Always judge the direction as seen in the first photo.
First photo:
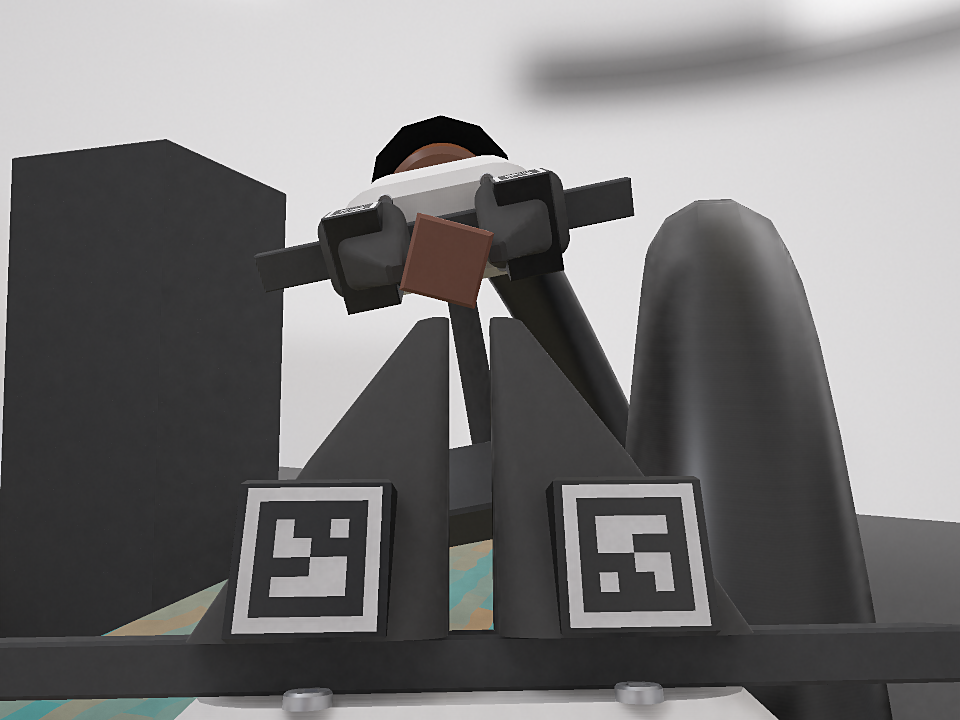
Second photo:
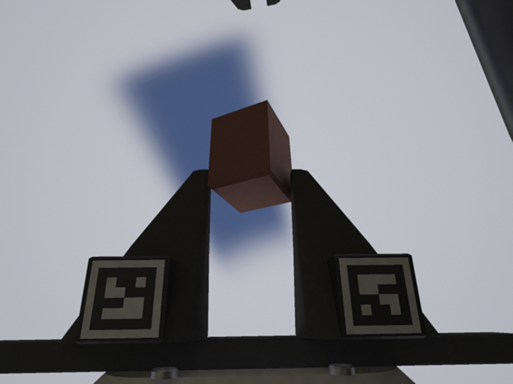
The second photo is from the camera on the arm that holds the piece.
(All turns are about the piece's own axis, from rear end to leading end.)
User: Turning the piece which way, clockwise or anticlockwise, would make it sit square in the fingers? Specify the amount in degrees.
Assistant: anticlockwise, 26°
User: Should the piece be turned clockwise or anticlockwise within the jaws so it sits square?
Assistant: anticlockwise
